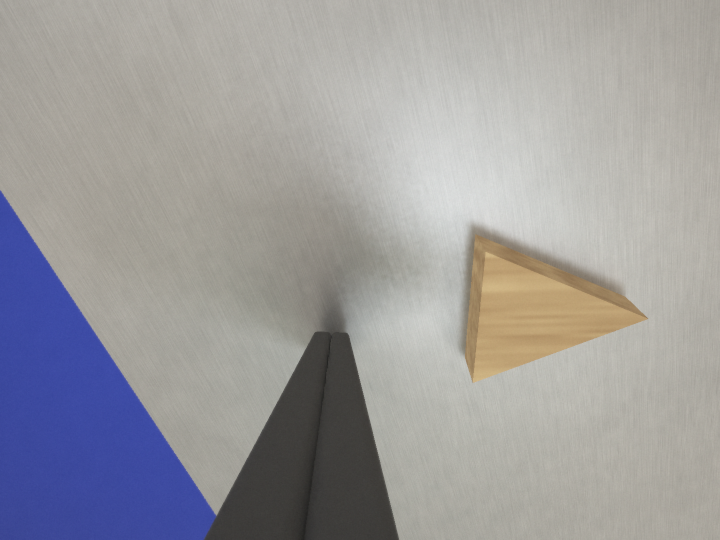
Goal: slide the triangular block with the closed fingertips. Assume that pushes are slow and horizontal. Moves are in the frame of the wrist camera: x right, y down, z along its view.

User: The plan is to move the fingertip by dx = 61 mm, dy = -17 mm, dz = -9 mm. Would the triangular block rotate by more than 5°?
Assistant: No.

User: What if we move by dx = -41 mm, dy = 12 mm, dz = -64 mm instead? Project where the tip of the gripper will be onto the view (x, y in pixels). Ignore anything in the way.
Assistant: (146, 442)

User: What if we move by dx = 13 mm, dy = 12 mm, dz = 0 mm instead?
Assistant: (364, 378)
